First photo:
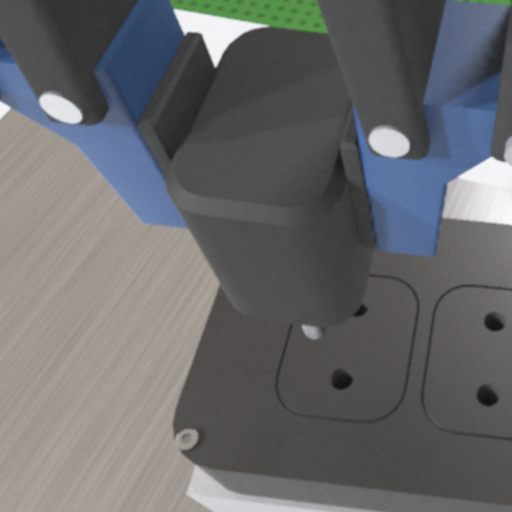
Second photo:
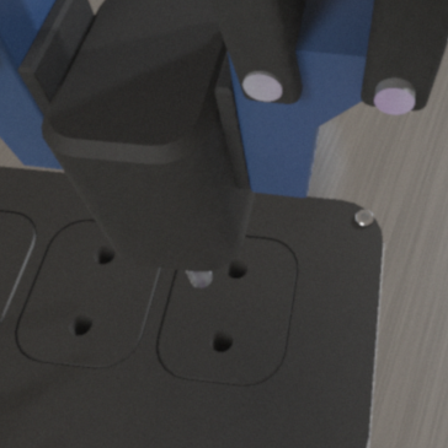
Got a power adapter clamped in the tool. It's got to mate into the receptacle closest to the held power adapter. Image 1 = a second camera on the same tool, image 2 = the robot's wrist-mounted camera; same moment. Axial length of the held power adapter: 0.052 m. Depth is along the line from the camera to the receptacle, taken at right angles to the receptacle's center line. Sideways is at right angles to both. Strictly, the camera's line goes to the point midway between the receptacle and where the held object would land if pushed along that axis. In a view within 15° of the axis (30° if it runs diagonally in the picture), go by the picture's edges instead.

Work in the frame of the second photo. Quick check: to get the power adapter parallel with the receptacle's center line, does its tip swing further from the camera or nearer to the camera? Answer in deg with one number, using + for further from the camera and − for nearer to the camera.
2
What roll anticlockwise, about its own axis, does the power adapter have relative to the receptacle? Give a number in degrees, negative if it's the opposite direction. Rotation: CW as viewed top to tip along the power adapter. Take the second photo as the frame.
-1
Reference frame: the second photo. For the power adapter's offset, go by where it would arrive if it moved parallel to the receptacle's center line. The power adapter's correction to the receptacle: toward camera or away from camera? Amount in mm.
Toward camera, 1.7 mm.
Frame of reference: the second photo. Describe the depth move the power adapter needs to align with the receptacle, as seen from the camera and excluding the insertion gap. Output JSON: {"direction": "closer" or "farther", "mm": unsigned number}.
{"direction": "closer", "mm": 1.7}
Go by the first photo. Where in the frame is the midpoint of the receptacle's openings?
(349, 341)
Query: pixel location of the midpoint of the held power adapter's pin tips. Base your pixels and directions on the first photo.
(327, 287)
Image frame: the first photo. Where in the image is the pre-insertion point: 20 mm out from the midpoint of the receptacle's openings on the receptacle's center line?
(337, 303)
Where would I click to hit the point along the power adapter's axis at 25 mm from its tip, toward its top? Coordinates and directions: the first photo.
(307, 218)
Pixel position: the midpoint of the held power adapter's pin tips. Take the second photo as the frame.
(213, 237)
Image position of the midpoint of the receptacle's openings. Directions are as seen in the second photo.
(229, 303)
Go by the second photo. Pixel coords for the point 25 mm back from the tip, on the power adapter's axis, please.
(187, 167)
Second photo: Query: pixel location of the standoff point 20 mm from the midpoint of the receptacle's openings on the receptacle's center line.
(218, 268)
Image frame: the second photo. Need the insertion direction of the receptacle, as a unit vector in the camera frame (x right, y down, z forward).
[0.00, 0.55, 0.84]
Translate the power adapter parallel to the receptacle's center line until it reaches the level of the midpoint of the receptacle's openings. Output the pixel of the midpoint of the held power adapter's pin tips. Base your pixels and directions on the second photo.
(231, 296)
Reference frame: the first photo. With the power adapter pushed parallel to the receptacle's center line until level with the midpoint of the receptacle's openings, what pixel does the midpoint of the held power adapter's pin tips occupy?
(347, 349)
